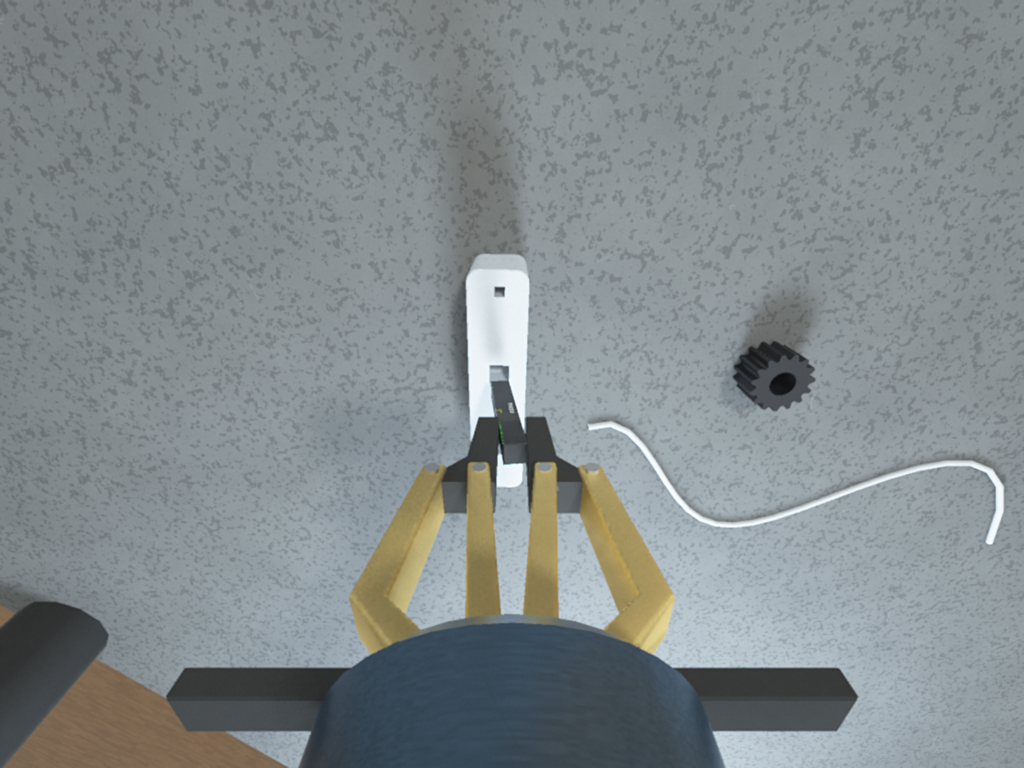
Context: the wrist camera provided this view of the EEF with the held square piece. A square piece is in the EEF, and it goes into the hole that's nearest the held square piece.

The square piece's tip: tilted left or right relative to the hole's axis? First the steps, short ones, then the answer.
Tip at (499, 388)
50 mm back along its center line: (512, 440)
If it were straight, that would be at (496, 447)
The difference has a component of 15.1 px right
At about 2.59 px/mm, that's 15.1 / 2.59 = 5.8 mm
Its tail end leans asin(5.8 / 50) = 7° that way, so its tip points left
Answer: Left

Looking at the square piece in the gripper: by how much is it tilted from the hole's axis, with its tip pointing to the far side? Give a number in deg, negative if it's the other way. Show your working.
If it were straight, the square piece would be seen about 27° from end-on
It's seen about 24° from end-on
Its tail end leans 27 - 24 = 3° to the near side, so its tip points to the far side
Answer: 3

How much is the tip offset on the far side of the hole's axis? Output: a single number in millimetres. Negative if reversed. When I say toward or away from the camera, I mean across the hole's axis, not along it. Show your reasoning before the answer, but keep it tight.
Tip at (499, 388), hole at (499, 374)
Gap along the axis ≈ 9.3 mm
Pushed straight in, it lands at (500, 380)
Its miss has a component of 6.0 px to the far side
Scale that way ≈ 1.76 px/mm
Offset = 6.0 / 1.76 = 3.4 mm
Answer: 3.4
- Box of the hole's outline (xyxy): [489, 365, 509, 383]
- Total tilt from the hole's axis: 8°
